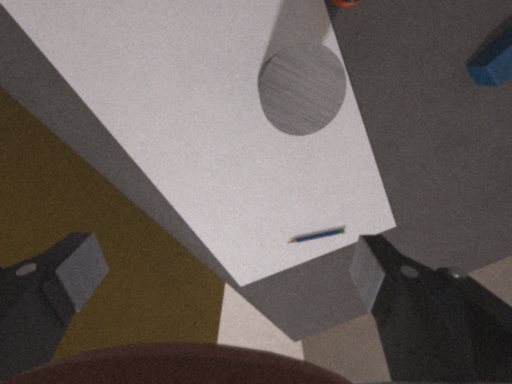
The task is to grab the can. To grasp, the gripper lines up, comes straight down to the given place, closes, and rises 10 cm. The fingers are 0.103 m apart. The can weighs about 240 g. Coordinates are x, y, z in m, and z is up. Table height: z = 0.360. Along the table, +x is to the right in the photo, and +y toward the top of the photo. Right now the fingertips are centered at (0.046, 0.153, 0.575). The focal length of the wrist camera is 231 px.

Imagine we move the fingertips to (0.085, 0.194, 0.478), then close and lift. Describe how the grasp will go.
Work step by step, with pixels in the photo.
Open fingertips: (222, 109) and (368, 111)
Their height above the table: 0.118 m
Way in: clear.
The fingers overlap it by 0.016 m from their tips.
Width at the pads: 0.052 m
Once gripped, the pads press on it about 5° from head-on.
Weight: about 240 g
Center of mass: (288, 85), 0.013 m horizontally from the middle of where it's gripped
The pads can hold that.
Answer: It's held firmly, and lifts cleanly.

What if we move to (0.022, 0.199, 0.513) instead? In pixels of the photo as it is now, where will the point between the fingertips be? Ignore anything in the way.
(191, 109)

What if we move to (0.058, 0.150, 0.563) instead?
(257, 239)
